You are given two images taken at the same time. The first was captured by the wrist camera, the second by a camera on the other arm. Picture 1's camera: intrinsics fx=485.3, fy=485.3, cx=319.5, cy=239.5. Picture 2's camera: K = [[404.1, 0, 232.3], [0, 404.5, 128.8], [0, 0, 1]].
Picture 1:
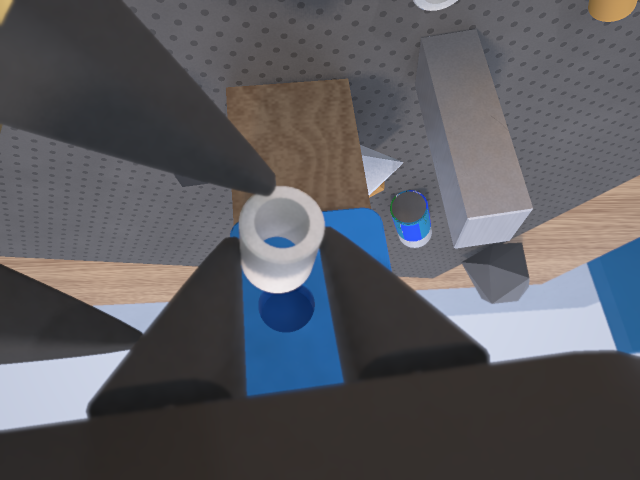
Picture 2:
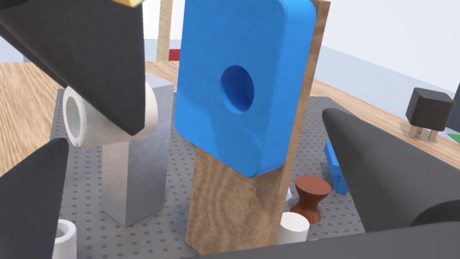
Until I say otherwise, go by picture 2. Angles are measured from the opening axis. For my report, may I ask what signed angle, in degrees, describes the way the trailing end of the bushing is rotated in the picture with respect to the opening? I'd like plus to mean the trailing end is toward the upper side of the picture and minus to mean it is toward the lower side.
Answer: +3°
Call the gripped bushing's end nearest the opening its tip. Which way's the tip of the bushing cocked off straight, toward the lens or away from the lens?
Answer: Toward
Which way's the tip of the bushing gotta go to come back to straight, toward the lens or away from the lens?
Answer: Away
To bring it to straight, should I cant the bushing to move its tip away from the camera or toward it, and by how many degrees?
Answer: Tip away from the camera, 5°
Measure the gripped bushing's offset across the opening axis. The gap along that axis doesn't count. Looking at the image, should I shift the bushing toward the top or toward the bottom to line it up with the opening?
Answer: Shift it toward the top of the image.
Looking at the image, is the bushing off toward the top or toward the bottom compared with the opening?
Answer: It's off toward the bottom of the image.
